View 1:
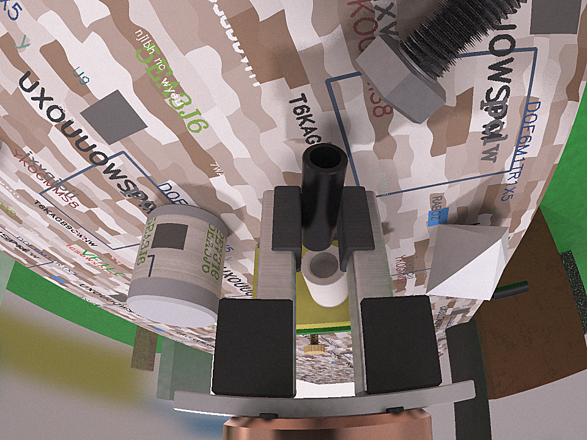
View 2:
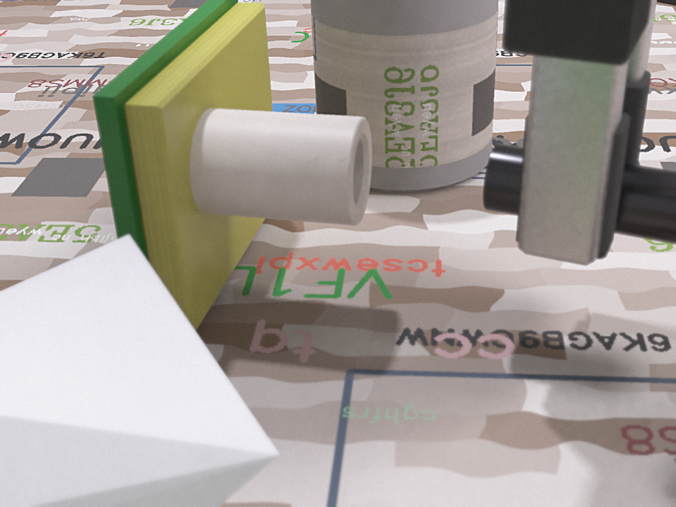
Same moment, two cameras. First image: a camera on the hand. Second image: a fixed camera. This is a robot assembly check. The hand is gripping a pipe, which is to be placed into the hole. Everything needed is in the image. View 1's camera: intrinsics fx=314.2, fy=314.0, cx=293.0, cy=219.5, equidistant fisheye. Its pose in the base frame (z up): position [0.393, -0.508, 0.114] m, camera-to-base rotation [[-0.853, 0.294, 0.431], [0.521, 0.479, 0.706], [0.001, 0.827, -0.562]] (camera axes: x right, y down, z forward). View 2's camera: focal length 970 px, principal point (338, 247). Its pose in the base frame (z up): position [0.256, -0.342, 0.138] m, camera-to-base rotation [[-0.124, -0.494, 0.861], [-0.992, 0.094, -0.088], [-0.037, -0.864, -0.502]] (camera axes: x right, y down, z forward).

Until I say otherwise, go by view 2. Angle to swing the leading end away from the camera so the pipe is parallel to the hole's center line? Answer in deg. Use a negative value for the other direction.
-10
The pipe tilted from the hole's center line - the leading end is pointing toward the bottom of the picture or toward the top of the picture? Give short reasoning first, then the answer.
Leading end at (493, 177)
30 mm back along its center line: (628, 199)
If it were straight, that would be at (630, 186)
The difference has a component of 13.4 px toward the bottom of the picture
At about 4.62 px/mm, that's 13.4 / 4.62 = 2.9 mm
Its tail end leans asin(2.9 / 30) = 6° that way, so its leading end points toward the top of the picture
Final answer: up
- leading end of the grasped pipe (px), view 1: (316, 236)
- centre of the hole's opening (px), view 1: (323, 264)
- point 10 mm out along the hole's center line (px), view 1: (321, 255)
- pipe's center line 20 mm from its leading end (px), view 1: (319, 210)
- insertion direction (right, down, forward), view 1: [0.19, 0.55, 0.81]
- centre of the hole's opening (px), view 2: (361, 171)
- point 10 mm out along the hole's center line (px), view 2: (403, 174)
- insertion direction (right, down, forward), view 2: [-0.97, -0.08, 0.22]
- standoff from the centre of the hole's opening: 30.5 mm
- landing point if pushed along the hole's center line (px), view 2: (361, 168)
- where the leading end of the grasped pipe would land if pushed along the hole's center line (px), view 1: (323, 265)
